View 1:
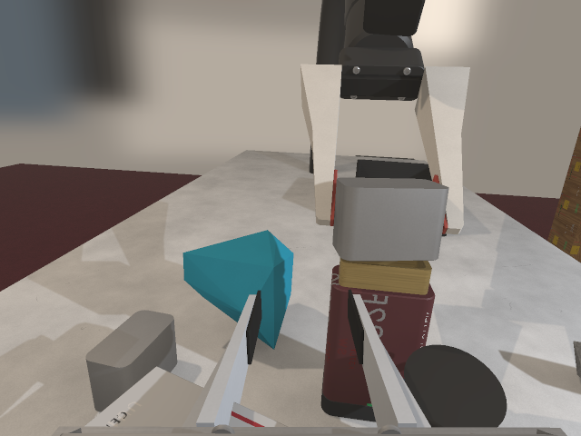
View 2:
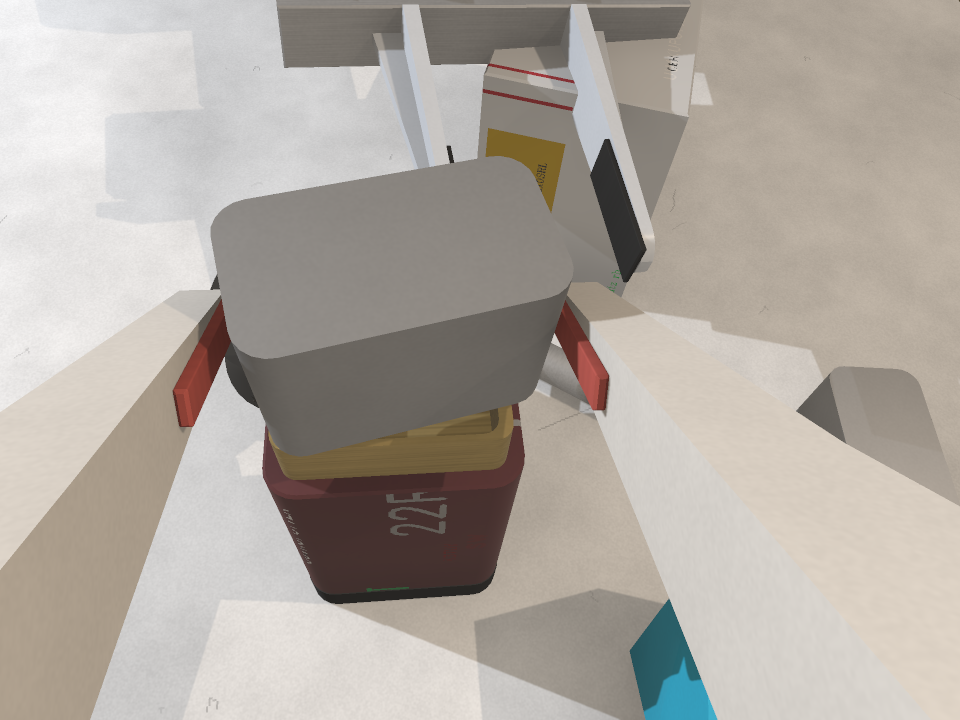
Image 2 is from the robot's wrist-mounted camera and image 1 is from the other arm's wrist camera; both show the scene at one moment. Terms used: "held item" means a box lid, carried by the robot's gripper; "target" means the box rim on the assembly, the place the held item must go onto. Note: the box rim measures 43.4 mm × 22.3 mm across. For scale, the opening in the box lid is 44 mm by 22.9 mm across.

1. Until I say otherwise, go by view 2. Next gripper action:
Swing the box lid's rear end 3 degrees away from the camera, pivoting on its lower end. Twist it 13 degrees clockwise, as seen from its rear end. Move the box lid 1.3 mm left and 2.9 mm towards the camera. Then push it straight on.
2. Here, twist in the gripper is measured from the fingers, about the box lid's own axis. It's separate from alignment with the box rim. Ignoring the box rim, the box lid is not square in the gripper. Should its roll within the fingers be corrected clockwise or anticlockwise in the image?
Clockwise
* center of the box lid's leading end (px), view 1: [383, 250]
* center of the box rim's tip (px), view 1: [384, 256]
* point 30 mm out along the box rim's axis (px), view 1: [391, 199]
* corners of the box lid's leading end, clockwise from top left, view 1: [330, 241], [418, 241], [442, 260], [341, 261]
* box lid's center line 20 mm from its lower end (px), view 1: [387, 211]
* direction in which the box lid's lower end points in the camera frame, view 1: [-0.03, 0.96, 0.27]
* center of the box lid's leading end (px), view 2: [397, 363]
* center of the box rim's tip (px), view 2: [392, 389]
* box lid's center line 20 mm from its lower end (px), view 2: [395, 302]
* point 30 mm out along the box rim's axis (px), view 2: [384, 291]
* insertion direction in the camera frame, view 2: [-0.06, 0.53, 0.85]
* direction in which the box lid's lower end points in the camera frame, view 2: [-0.08, 0.48, 0.87]
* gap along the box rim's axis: 4.5 mm
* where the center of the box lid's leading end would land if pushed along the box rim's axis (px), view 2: [398, 375]
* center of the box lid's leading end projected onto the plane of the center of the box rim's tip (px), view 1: [382, 258]
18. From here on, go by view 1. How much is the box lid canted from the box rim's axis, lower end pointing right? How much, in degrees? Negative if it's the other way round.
1
